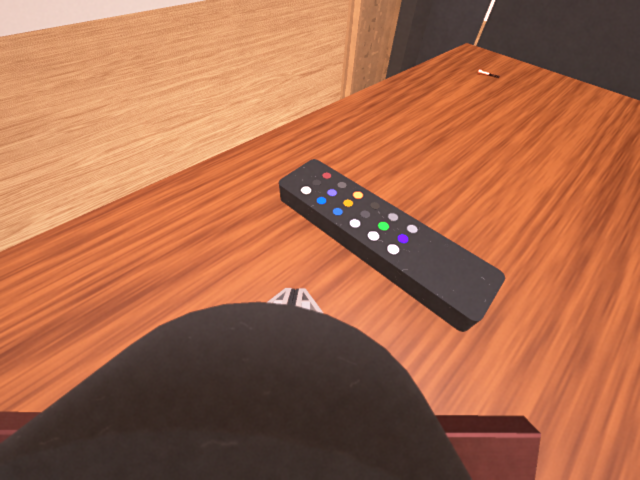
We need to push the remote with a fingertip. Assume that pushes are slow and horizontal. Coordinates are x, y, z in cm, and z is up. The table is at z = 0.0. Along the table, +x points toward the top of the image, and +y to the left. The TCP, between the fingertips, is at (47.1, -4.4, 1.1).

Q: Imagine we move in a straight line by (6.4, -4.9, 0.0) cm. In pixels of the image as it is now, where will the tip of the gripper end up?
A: (365, 220)

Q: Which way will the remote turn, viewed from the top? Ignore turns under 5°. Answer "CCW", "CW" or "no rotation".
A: CW
